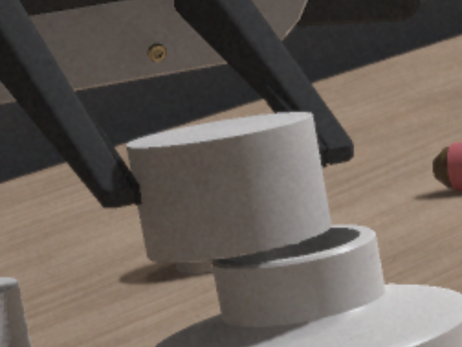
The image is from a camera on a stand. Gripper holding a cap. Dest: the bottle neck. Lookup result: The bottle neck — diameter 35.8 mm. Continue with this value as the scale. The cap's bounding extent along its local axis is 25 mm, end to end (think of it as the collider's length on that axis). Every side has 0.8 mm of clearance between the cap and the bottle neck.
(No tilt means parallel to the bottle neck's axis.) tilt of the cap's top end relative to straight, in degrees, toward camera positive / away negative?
-2.1°
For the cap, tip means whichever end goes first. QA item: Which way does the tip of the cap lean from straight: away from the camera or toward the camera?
The tip leans 2.1° toward the camera.
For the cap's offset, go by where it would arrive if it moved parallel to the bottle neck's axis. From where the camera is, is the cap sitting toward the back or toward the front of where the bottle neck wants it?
back
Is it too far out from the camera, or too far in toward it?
Too far out from the camera, 4.1 mm.
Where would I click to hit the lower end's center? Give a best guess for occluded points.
(240, 242)
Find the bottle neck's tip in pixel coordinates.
(293, 244)
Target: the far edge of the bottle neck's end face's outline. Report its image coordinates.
(289, 230)
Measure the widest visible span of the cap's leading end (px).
187
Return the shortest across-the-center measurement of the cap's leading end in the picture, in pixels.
27
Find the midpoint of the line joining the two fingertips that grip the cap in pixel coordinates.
(232, 176)
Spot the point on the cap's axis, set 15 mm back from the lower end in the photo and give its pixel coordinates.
(227, 174)
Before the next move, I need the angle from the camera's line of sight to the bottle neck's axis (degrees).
79.3
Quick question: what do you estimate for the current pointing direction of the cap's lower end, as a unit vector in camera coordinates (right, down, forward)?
[0.15, 0.97, 0.19]
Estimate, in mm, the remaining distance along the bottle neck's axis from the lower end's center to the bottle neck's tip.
1.8 mm
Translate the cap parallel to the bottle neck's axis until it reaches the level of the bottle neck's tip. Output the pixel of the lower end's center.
(241, 250)
